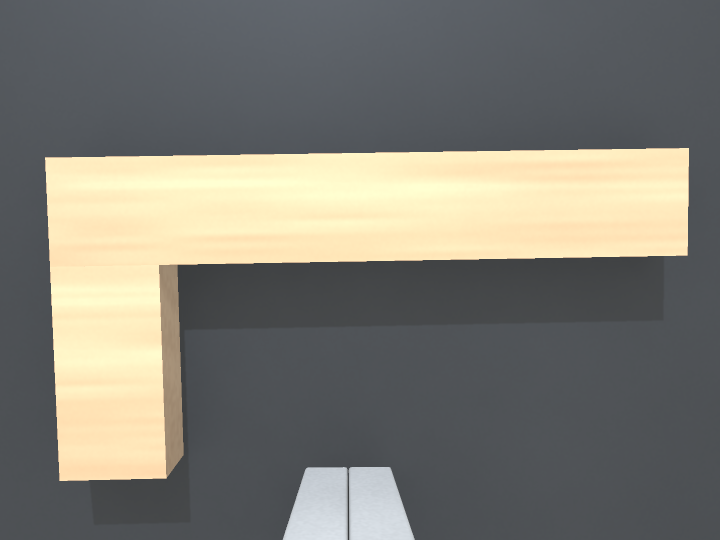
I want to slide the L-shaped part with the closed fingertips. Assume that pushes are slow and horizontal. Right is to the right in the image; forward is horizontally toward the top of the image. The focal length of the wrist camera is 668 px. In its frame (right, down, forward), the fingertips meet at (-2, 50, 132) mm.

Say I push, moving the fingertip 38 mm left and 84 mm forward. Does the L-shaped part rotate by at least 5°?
Yes

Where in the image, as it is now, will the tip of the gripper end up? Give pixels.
(146, 90)

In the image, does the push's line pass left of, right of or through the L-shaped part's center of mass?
Left of it

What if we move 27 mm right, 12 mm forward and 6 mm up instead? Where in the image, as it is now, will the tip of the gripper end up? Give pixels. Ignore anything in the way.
(493, 474)
